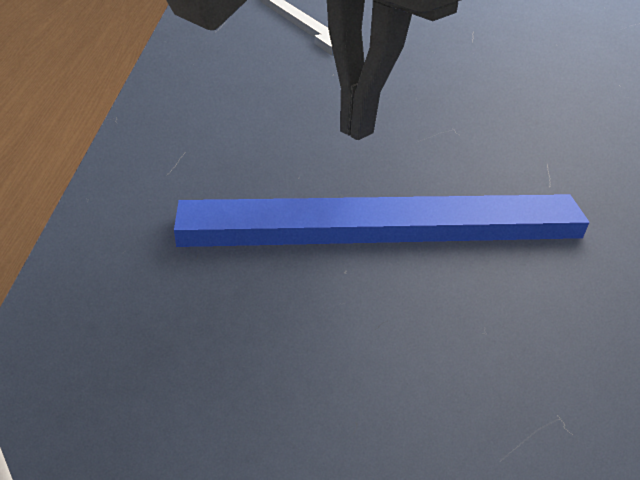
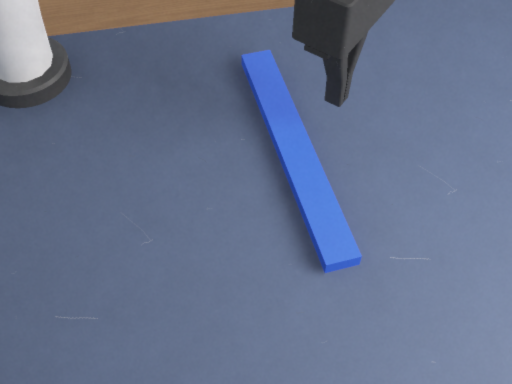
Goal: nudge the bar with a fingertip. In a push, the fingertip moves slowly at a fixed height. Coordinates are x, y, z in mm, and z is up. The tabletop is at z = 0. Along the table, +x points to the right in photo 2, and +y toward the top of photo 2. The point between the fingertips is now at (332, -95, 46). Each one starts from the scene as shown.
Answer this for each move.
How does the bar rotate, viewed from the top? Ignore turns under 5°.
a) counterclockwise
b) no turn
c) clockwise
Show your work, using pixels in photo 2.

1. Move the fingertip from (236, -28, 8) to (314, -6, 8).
Center of mass: (294, 148)
Path: (231, 76) to (308, 62)
Looking along the push, its line passes 106 mm left of the center of mass.
Pushing on the left turns it clockwise.
Answer: c

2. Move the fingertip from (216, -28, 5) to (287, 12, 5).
Center of mass: (294, 148)
Path: (212, 78) to (281, 53)
Looking along the push, its line passes 120 mm left of the center of mass.
Pushing on the left turns it clockwise.
Answer: c

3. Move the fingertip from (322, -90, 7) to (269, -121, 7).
Center of mass: (294, 148)
Path: (319, 123) to (265, 148)
Looking along the push, its line passes 13 mm right of the center of mass.
Pushing on the right turns it counterclockwise.
Answer: a

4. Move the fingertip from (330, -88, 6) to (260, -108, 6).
Center of mass: (294, 148)
Path: (328, 123) to (255, 138)
Looking along the push, its line passes 22 mm right of the center of mass.
Pushing on the right turns it counterclockwise.
Answer: a

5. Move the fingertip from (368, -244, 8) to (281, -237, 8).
Center of mass: (294, 148)
Path: (387, 263) to (281, 255)
Looking along the push, its line passes 117 mm left of the center of mass.
Pushing on the left turns it clockwise.
Answer: c
